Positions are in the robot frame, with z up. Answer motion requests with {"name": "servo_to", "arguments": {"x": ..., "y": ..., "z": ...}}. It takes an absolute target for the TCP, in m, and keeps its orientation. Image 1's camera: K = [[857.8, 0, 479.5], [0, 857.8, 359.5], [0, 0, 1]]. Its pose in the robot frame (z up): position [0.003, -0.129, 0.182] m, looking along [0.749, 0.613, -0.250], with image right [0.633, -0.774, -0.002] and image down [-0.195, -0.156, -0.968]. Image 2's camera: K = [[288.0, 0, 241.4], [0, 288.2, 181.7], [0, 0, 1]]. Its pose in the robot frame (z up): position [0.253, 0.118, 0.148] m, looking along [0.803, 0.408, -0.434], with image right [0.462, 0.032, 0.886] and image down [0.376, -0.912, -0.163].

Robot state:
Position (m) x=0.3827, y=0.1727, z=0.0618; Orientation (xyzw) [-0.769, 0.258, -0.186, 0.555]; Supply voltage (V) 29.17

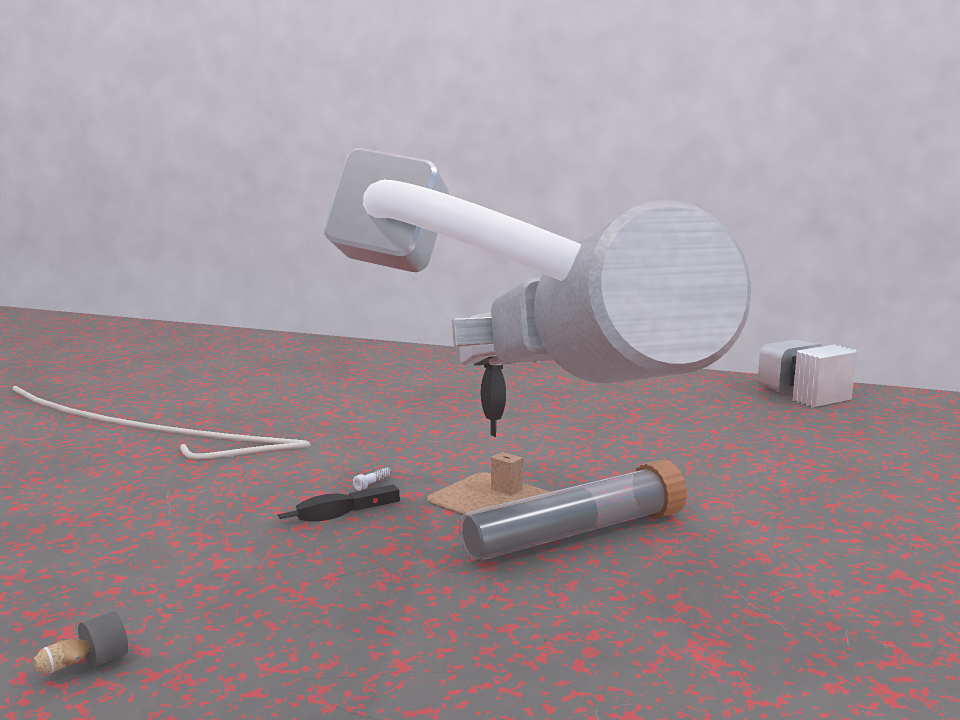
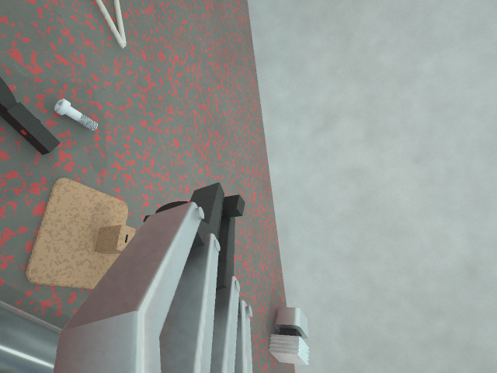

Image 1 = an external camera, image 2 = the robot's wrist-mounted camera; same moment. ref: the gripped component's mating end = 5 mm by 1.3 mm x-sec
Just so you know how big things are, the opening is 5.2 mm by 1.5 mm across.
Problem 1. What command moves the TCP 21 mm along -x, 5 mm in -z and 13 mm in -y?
{"name": "servo_to", "arguments": {"x": 0.3617, "y": 0.1597, "z": 0.0568}}
